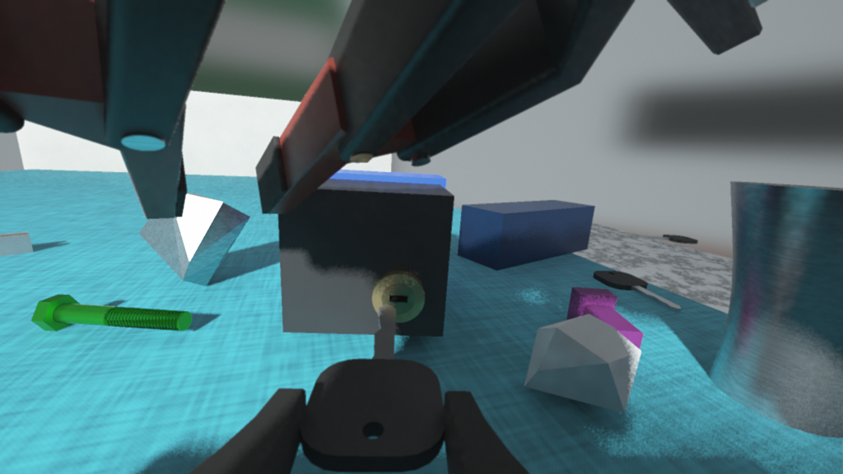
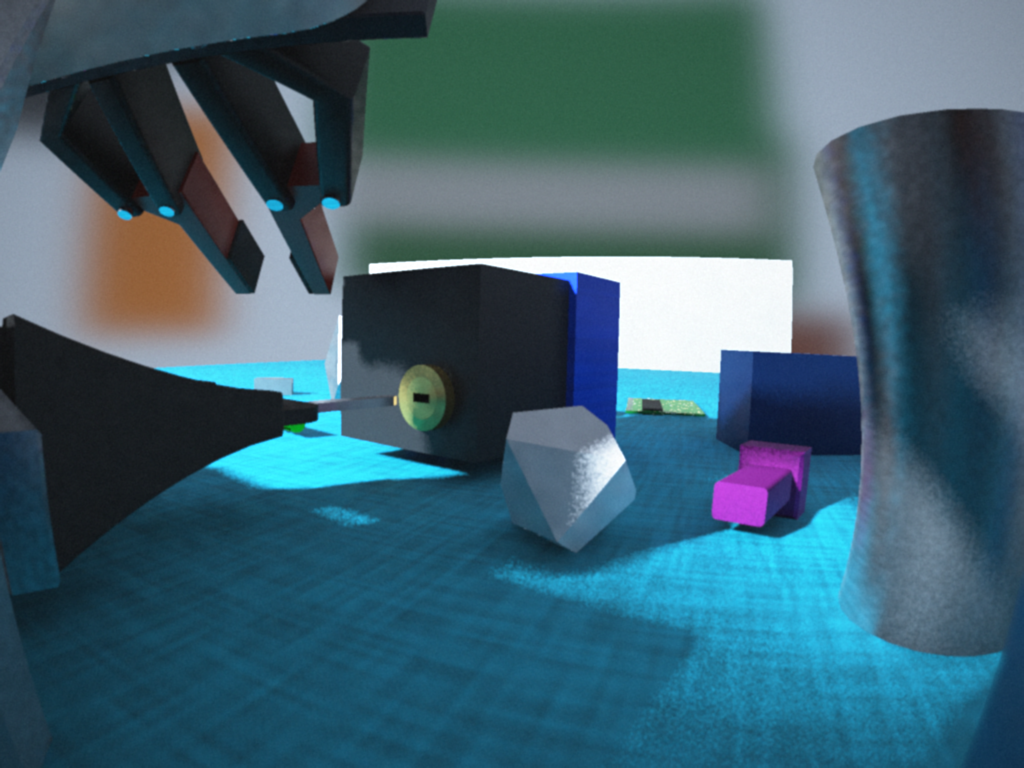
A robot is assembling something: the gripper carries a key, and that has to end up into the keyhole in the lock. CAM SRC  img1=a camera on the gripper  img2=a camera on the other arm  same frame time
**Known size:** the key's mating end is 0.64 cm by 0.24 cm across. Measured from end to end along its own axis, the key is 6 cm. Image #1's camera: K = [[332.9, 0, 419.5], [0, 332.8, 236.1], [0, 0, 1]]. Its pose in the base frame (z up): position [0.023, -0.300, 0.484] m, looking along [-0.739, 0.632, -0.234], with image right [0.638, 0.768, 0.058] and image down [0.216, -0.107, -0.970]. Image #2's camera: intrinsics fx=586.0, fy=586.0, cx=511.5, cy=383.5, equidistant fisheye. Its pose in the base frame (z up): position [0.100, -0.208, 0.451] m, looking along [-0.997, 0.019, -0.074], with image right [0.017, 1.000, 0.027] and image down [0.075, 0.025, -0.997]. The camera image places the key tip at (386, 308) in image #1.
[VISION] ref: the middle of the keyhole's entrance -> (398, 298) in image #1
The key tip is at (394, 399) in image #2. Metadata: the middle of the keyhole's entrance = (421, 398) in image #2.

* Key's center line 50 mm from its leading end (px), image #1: (374, 420)
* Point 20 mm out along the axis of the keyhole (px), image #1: (397, 326)
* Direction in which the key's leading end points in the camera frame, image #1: [-0.05, -0.24, 0.97]
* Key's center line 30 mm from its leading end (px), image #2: (307, 407)
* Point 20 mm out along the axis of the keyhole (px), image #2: (368, 402)
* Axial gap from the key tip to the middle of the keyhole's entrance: 7.1 mm
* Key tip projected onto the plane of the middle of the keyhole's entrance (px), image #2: (411, 398)
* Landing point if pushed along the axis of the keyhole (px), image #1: (387, 299)

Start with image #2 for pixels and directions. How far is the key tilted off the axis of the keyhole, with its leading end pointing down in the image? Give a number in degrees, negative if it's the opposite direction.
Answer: 0.0

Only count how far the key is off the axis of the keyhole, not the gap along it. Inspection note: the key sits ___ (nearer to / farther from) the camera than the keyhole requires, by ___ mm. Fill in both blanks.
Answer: Farther from, 3.9 mm

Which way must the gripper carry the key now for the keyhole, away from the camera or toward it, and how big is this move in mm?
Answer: Toward the camera, 3.9 mm.

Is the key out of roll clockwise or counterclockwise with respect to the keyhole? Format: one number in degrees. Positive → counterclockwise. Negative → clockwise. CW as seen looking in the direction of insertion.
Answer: 0.0
